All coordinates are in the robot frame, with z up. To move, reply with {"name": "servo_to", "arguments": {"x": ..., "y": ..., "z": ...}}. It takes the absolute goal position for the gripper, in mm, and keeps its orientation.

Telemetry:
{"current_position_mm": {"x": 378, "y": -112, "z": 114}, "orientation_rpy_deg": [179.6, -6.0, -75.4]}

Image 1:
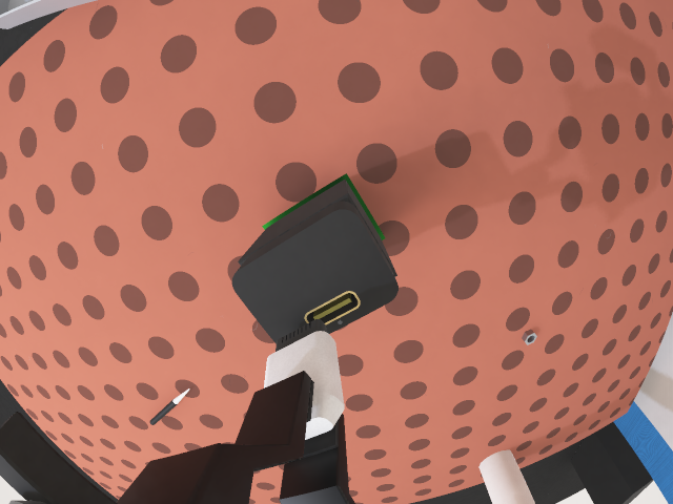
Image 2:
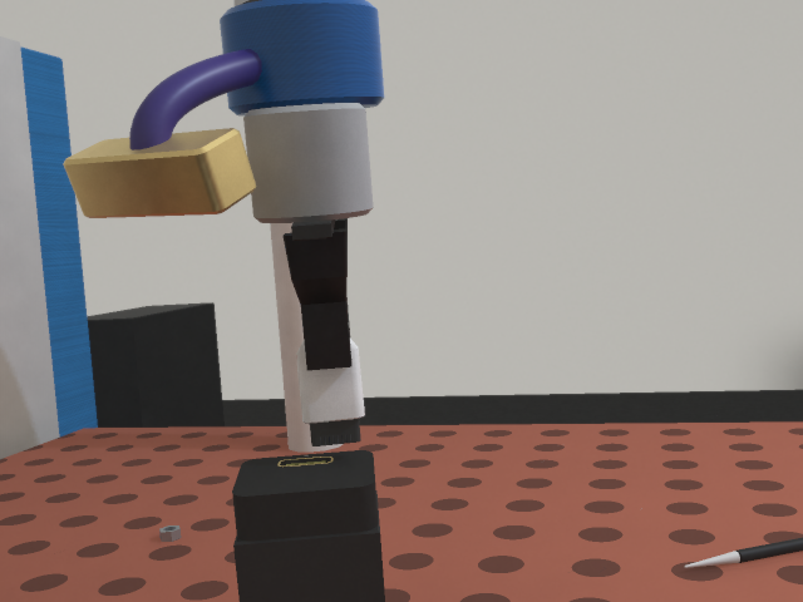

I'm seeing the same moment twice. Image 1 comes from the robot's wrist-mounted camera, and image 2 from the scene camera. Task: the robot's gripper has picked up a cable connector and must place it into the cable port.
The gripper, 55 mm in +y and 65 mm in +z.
{"name": "servo_to", "arguments": {"x": 378, "y": -57, "z": 179}}
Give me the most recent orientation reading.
[179.6, -6.0, -75.4]
